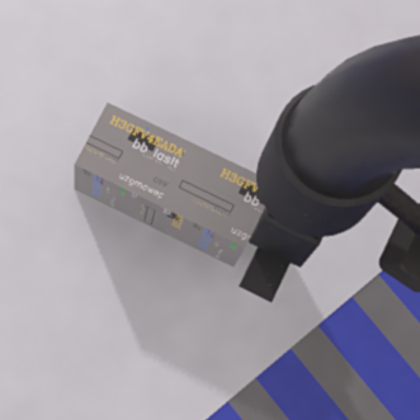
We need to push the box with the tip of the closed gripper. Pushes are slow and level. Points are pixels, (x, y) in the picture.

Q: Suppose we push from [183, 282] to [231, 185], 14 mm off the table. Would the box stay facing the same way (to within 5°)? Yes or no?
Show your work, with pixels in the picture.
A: In the picture, it goes mostly up.
The center of mass is at [171, 186]. Projected to the push's height, it's at [170, 192].
The push's line passes right of the center of mass.
Pushing up, right of the center of mass, turns it counterclockwise.
Answer: No
